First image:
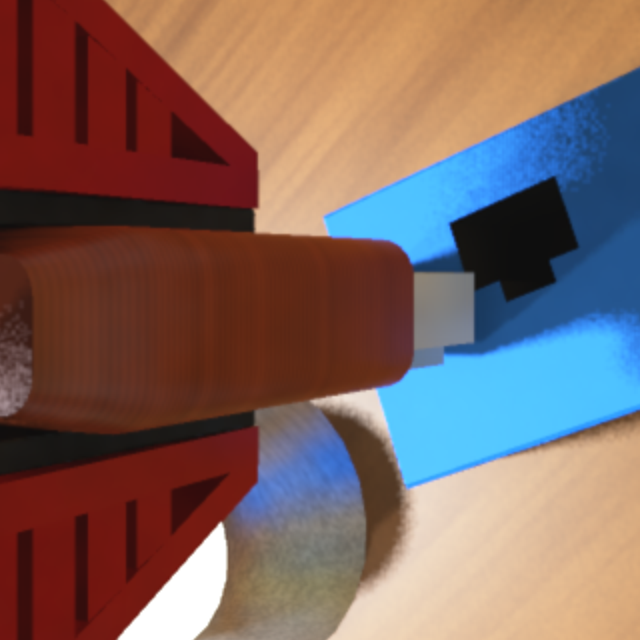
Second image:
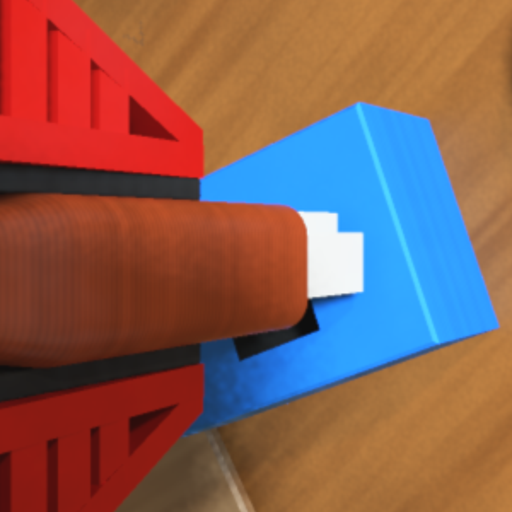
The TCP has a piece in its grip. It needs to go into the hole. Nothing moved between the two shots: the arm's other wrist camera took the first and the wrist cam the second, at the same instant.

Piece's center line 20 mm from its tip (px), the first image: (289, 314)
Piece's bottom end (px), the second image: (319, 261)
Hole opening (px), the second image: (270, 317)
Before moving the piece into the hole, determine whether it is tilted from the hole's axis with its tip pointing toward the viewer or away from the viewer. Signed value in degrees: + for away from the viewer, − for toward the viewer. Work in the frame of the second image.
-0.4
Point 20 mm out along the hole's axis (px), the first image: (395, 226)
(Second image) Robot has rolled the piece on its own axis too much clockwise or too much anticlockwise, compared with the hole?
clockwise
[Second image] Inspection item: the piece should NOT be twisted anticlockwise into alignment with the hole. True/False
False
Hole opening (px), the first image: (512, 235)
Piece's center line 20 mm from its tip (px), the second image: (202, 267)
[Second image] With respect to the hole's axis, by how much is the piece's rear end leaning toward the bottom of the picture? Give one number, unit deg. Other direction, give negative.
-0.2
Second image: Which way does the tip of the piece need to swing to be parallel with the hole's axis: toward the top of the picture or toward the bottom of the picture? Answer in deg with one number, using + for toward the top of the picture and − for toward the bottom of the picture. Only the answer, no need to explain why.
0.2
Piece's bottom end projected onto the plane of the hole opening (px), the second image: (330, 260)
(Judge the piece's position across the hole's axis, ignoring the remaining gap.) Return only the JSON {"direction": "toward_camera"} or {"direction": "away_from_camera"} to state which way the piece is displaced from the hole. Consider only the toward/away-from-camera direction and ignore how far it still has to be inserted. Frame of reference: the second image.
{"direction": "toward_camera"}
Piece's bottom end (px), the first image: (422, 306)
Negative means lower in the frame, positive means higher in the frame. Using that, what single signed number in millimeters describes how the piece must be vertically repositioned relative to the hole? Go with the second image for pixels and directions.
-6 mm
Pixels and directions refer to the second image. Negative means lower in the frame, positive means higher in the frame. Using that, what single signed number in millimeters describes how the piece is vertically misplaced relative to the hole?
+6 mm
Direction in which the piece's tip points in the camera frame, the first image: [0.38, 0.00, 0.93]
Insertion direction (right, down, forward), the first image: [0.38, 0.00, 0.92]
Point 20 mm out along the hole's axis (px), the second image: (151, 334)
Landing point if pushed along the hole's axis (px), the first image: (435, 306)
